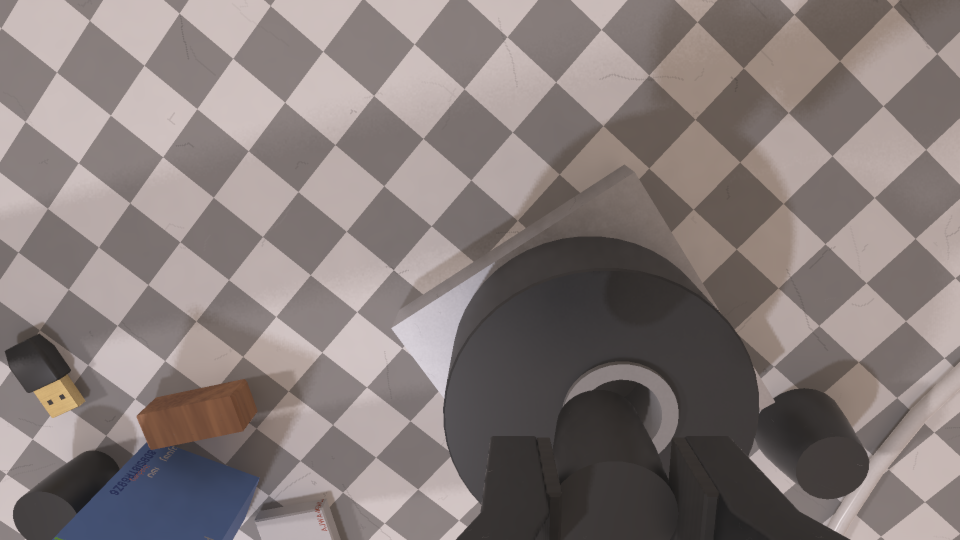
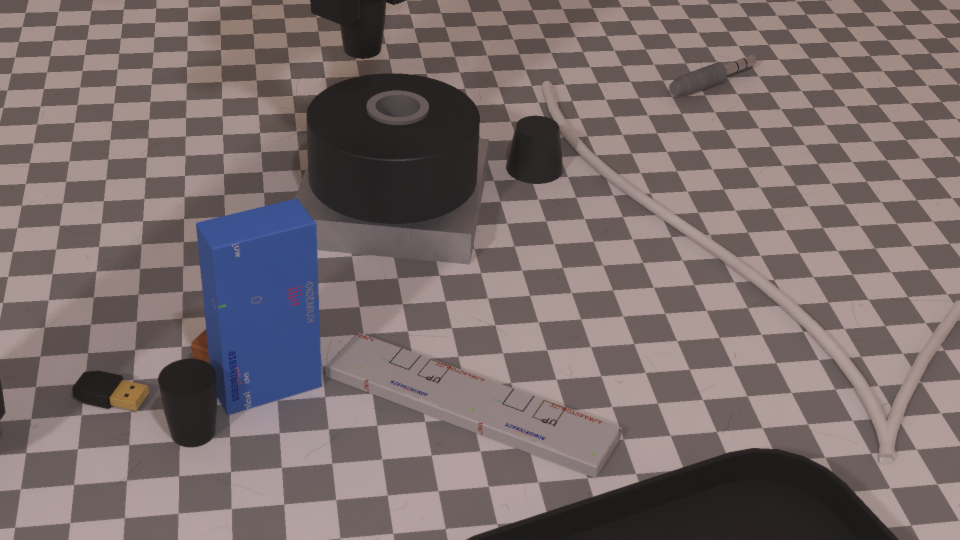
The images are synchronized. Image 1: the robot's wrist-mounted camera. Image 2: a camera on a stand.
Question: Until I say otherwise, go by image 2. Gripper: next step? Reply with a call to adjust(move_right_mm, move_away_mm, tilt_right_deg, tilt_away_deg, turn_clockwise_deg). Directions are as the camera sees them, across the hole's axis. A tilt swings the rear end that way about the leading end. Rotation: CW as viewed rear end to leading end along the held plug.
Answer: adjust(17.4, -1.6, 0, 3, 0)
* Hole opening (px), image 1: (620, 417)
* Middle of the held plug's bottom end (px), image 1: (597, 426)
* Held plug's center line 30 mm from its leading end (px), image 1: (613, 515)
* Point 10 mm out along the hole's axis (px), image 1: (626, 436)
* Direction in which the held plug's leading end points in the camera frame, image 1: [0.07, -0.34, 0.94]
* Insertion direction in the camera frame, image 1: [0.04, -0.29, 0.96]
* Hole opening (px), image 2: (397, 105)
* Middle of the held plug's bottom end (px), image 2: (362, 48)
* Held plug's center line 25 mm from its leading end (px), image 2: (362, 2)
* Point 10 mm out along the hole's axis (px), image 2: (398, 87)
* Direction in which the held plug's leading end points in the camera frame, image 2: [-0.05, 0.77, 0.64]
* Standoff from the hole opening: 30.3 mm
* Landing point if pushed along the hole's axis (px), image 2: (362, 103)
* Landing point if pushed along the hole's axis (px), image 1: (582, 369)
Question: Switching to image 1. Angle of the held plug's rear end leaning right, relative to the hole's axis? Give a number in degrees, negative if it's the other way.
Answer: -3
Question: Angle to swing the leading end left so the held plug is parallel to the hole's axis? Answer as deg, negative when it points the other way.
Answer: 3
